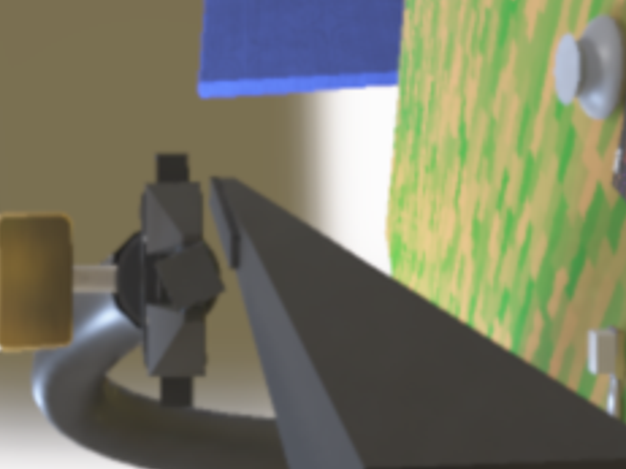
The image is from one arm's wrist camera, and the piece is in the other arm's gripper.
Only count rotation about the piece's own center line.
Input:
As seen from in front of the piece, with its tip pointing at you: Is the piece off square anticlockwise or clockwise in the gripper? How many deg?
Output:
Anticlockwise, 23°
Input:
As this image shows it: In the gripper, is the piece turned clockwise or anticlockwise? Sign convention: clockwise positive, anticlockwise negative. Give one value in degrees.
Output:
-23
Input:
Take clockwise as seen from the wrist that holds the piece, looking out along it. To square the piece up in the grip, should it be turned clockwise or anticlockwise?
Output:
Anticlockwise
